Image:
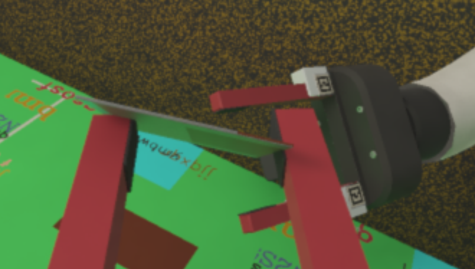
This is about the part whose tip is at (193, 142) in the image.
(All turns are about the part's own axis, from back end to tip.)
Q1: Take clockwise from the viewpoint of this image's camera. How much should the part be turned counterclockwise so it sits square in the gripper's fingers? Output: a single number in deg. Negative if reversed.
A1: 15
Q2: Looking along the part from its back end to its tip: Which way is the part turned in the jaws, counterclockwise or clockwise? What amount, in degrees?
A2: Clockwise, 15 deg
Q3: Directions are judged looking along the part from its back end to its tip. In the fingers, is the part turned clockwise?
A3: Yes
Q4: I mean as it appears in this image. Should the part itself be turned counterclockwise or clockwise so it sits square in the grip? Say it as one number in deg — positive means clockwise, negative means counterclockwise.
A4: -15
